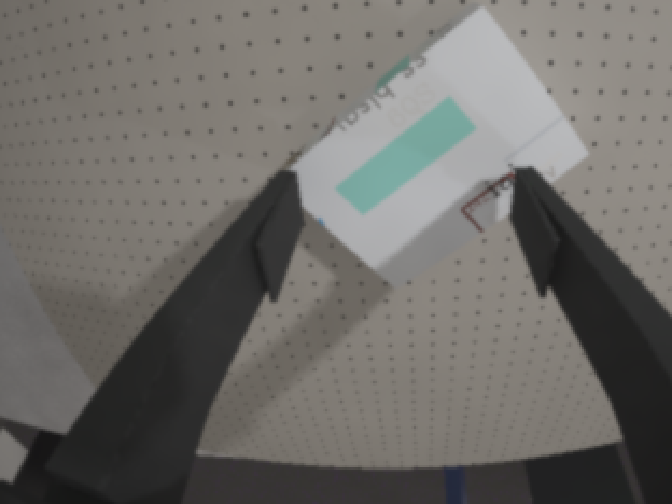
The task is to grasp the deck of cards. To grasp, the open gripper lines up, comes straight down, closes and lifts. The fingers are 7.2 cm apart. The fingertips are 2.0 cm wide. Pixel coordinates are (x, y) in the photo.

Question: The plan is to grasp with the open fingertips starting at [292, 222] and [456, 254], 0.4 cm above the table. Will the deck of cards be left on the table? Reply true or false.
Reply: true
